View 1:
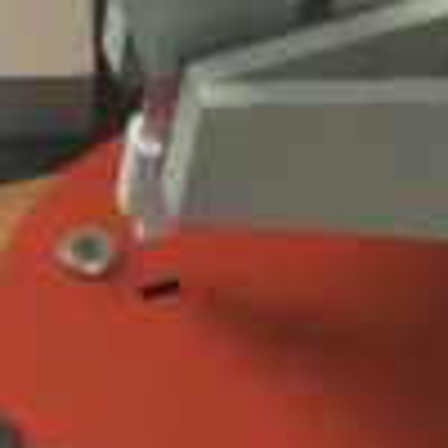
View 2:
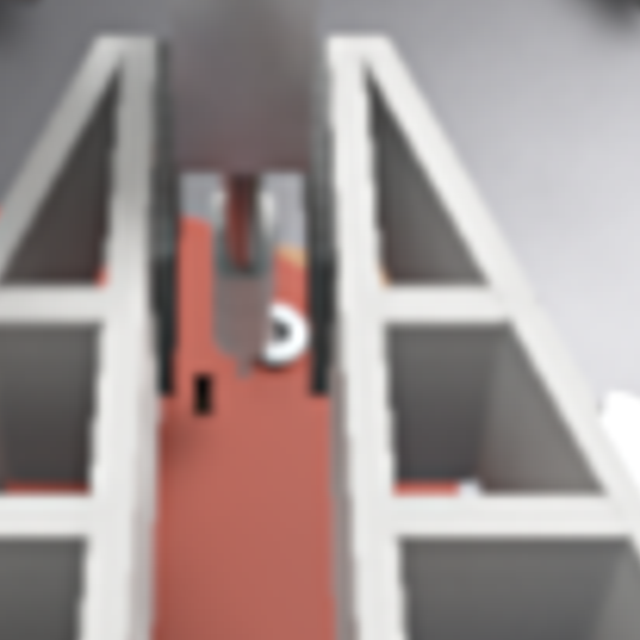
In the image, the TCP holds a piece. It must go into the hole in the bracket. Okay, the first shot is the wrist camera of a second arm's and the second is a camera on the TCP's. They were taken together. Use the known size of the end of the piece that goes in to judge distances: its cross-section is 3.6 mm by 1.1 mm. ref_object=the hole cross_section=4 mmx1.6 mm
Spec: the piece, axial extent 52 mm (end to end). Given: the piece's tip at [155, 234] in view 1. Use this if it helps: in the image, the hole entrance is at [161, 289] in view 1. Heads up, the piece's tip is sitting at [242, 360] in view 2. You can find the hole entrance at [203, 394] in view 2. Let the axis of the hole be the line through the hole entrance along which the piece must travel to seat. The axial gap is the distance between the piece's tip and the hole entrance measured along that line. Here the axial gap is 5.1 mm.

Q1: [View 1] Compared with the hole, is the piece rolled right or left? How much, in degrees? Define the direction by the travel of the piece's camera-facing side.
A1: Can't tell exactly from this view: probably between 23° left and 11° right. A closer look or another angle would help.

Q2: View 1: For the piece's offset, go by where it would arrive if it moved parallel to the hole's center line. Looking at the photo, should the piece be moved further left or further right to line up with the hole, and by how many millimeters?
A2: Further right, 1.4 mm

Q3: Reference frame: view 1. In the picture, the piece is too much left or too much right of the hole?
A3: Too much left

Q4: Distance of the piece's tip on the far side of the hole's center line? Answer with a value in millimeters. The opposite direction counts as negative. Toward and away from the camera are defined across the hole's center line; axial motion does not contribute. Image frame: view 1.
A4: +2.2

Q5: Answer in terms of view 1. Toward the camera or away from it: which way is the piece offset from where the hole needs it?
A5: Away

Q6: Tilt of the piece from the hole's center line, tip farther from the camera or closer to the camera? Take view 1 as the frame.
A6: farther

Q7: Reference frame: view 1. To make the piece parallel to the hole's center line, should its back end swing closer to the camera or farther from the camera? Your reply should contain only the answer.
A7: farther

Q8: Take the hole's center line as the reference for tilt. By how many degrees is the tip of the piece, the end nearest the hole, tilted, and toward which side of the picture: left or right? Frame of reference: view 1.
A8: 2° to the left

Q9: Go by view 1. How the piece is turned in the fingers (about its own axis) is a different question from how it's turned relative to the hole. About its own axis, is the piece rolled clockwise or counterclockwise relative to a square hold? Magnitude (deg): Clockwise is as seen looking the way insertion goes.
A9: Hard to tell from this view: somewhere between 3° clockwise and 30° counterclockwise. A closer look or another angle would help.
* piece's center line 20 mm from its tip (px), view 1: [184, 99]
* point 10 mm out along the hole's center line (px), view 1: [173, 219]
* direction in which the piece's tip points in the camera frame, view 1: [0.02, 0.40, 0.92]
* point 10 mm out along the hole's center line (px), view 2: [216, 326]
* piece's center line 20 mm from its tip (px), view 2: [242, 201]
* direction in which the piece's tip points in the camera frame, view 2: [0.00, 0.64, 0.77]
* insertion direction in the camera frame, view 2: [-0.12, 0.61, 0.78]
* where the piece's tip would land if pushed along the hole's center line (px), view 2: [235, 393]
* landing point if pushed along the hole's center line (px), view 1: [149, 269]
